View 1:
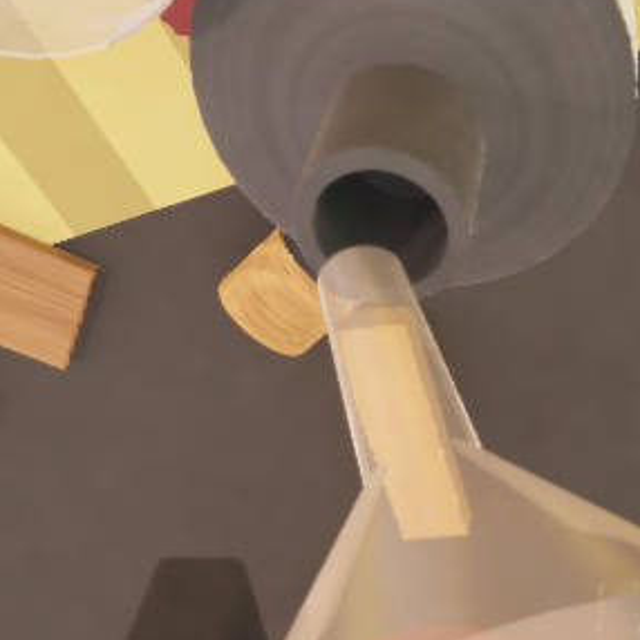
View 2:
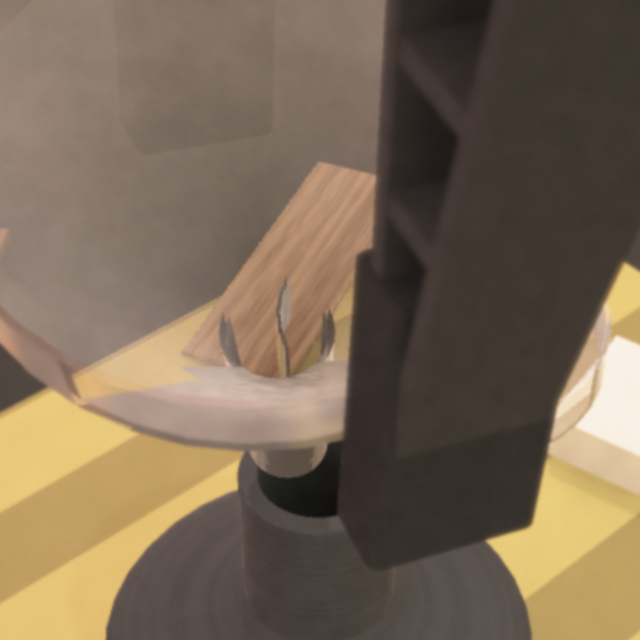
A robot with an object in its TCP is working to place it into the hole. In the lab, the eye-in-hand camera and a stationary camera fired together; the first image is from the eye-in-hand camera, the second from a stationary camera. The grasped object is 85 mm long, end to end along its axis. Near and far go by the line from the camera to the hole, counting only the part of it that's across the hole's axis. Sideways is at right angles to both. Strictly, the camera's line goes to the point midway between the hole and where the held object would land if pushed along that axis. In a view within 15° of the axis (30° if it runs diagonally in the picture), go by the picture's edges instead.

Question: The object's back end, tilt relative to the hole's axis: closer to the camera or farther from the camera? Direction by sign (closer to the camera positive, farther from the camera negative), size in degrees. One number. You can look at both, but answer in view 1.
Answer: -1
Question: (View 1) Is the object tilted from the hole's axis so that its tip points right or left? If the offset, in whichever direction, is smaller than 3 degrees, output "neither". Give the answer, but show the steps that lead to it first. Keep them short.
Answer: Tip at (360, 279)
50 mm back along its center line: (460, 576)
If it were straight, that would be at (282, 554)
The difference has a component of 179.4 px right
At about 9.42 px/mm, that's 179.4 / 9.42 = 19.0 mm
Its back end leans asin(19.0 / 50) = 22° that way, so its tip points left
=> Left
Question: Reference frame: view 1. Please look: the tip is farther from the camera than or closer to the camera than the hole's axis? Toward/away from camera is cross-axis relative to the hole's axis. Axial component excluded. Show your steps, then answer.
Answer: View 1: tip at (360, 279), hole at (380, 231)
View 2: tip at (287, 441), hole at (318, 472)
Let g be the gap along the axis, d the offset away from view 1's camera, and s the offset to the right in view 1
s ≈ -0.8 mm
In view 1 it looks 7.1 mm out along the axis: 0.55 g + 0.83 d = 7.1
In view 2 it looks 4.6 mm out along the axis: 0.69 g - 0.01 d - 0.72 s = 4.6
Solving: g = 5.9 mm, d = 4.6 mm
=> Farther
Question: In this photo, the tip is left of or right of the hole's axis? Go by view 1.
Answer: Left
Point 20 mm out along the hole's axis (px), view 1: (356, 317)
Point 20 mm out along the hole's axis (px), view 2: (318, 374)
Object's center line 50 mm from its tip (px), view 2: (271, 277)
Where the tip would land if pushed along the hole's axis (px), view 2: (288, 468)
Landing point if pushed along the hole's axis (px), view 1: (367, 255)
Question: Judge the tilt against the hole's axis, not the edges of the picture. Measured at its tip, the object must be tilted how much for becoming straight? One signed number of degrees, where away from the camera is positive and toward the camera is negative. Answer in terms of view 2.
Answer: -22°
